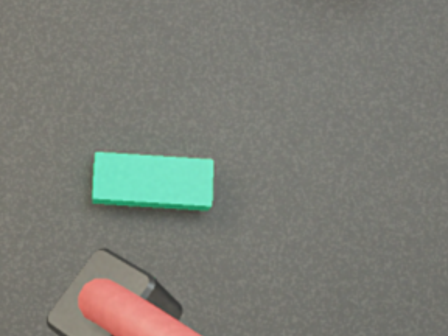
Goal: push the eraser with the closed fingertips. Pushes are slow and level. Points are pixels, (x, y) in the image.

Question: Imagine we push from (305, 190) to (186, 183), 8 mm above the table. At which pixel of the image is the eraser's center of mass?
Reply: (152, 181)

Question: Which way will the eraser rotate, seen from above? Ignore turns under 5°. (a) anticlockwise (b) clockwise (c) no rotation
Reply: c
